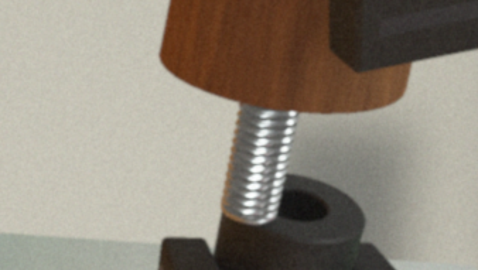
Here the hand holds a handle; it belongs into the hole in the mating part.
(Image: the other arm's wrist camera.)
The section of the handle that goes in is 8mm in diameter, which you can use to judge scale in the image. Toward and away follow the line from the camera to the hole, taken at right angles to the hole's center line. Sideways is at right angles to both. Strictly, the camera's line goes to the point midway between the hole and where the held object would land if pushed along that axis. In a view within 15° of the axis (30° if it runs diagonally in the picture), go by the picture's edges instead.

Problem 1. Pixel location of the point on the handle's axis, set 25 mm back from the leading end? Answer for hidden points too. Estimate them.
[284, 36]
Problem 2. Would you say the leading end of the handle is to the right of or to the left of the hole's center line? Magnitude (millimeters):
Left, 6 mm
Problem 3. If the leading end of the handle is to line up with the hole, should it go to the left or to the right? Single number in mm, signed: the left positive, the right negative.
-6
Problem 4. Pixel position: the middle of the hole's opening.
[294, 203]
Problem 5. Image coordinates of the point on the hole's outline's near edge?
[291, 219]
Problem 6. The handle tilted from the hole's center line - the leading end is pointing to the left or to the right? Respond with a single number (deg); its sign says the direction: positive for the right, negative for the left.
0.0
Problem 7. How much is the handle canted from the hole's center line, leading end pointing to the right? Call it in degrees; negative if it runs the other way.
0.0
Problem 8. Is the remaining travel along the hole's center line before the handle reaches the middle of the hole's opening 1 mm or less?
Yes
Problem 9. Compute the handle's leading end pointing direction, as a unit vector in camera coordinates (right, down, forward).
[-0.05, 0.86, 0.51]
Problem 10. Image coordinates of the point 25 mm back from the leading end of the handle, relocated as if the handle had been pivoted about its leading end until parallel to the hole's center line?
[284, 36]
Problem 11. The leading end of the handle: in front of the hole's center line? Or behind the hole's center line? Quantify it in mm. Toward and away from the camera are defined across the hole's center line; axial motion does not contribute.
In front, 5 mm
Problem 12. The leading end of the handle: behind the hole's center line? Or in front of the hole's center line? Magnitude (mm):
In front, 5 mm
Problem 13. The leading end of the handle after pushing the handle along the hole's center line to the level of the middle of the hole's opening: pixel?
[247, 211]
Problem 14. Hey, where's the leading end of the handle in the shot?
[247, 210]
